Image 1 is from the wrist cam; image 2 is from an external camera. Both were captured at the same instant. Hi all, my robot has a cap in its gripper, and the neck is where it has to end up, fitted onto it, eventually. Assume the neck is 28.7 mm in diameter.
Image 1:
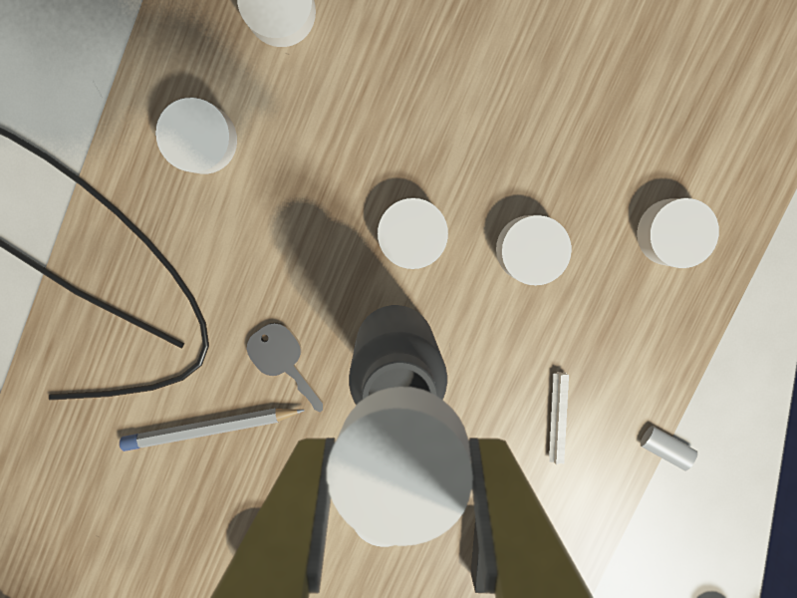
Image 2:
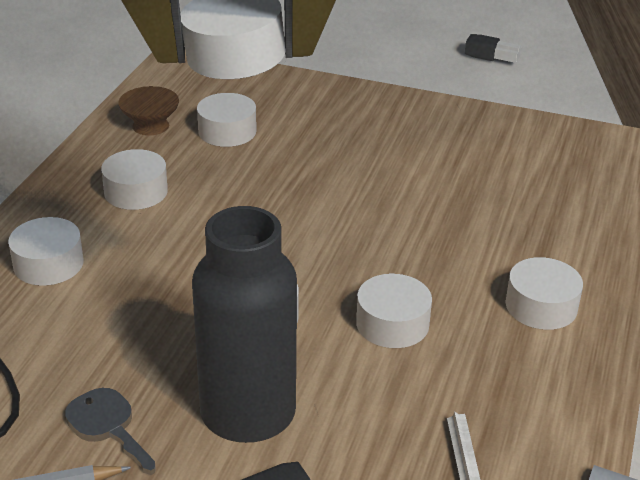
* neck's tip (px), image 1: (399, 399)
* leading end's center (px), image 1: (403, 449)
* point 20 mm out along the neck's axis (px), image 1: (401, 417)
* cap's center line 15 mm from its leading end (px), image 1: (399, 475)
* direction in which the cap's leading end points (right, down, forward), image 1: [0.06, -0.15, 0.99]
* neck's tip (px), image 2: (243, 227)
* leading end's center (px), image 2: (236, 54)
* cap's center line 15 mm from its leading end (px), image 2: (231, 14)
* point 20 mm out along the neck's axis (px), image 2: (242, 182)
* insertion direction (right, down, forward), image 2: [-0.02, 0.80, 0.60]
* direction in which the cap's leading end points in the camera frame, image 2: [0.07, 0.78, 0.62]
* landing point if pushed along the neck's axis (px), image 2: (240, 214)
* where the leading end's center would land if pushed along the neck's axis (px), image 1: (397, 378)
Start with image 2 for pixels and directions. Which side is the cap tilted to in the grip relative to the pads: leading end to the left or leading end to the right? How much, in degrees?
right, 4 deg
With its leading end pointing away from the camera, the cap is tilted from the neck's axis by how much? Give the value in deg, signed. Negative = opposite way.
+1
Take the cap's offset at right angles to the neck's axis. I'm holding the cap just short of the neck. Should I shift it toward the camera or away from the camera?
I should shift it toward the camera.
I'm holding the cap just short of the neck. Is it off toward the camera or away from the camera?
It's off away from the camera.
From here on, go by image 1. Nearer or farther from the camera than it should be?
nearer
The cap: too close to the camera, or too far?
Too close
